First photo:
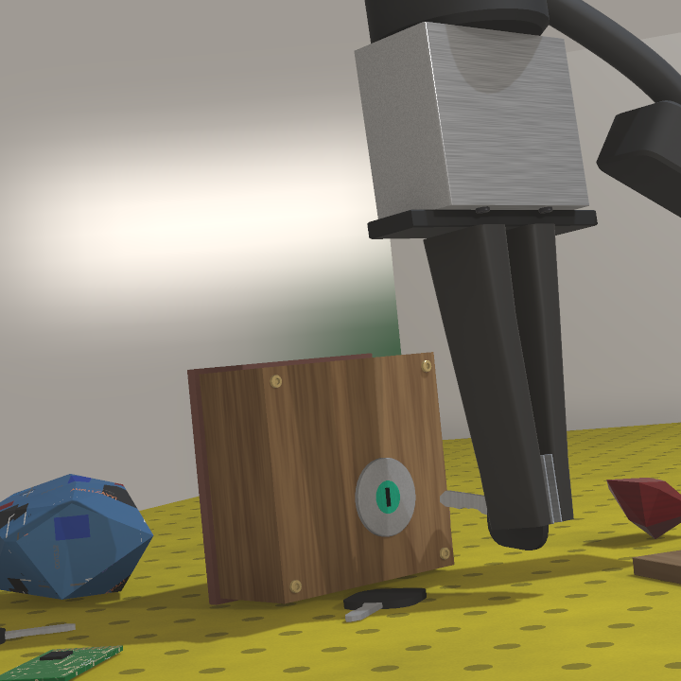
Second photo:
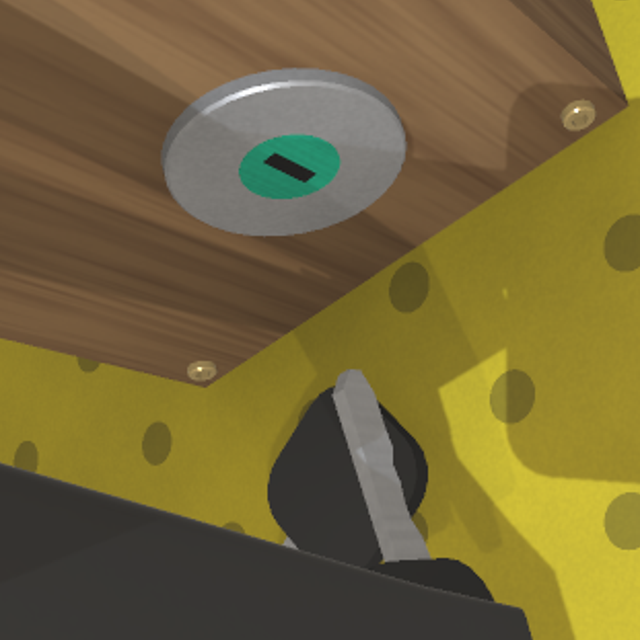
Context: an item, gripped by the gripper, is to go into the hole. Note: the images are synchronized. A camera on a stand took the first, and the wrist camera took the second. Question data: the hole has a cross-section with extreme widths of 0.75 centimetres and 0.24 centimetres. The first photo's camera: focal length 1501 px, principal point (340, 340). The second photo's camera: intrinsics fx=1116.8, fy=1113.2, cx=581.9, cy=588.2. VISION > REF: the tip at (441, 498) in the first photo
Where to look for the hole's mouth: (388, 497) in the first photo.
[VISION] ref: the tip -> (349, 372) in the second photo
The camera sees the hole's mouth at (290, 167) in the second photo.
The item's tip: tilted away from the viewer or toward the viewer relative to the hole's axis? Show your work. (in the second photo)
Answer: If it were straight, the item would be seen about 64° from end-on
It's seen about 70° from end-on
Its back end leans 70 - 64 = 6° away from the viewer, so its tip points toward the viewer
Final answer: toward
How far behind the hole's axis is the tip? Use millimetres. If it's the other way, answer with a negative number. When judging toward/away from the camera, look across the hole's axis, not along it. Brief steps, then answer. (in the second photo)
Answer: The second photo: tip at (349, 372), hole at (290, 167)
The first photo: tip at (441, 498), hole at (388, 497)
Let g be the gap along the axis, d the offset away from the second photo's camera, and s the offset to the right in the second photo
s ≈ 0.3 mm
In the second photo it looks 24.4 mm out along the axis: 0.81 g + 0.58 d = 24.4
In the first photo it looks 0.7 mm across the axis (down is positive): 0.87 d + 0.49 s = 0.7
Solving: g = 29.7 mm, d = 0.6 mm
Final answer: 0.6
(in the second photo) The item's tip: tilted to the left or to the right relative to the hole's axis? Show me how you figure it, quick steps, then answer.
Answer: Tip at (349, 372)
20 mm back along its center line: (397, 523)
If it were straight, that would be at (390, 520)
The difference has a component of 5.7 px to the right
At about 8.33 px/mm, that's 5.7 / 8.33 = 0.7 mm
Its back end leans asin(0.7 / 20) = 2° that way, so its tip points to the left
Final answer: left
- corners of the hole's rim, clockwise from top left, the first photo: (384, 487), (389, 487), (391, 506), (386, 507)
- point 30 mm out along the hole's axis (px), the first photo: (442, 497)
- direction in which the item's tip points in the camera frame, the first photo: [-0.64, -0.02, 0.77]
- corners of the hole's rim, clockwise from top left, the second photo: (262, 162), (274, 152), (317, 173), (304, 182)
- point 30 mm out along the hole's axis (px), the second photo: (347, 374)
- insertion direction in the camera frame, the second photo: [-0.29, -0.93, 0.21]
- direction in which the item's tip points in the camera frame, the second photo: [-0.31, -0.94, 0.11]
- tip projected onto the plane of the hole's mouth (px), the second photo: (293, 170)
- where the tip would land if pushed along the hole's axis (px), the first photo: (388, 498)
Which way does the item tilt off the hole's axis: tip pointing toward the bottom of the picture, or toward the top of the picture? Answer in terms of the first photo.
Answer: up
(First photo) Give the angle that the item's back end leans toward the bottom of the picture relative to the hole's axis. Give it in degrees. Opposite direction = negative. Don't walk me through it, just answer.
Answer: 6
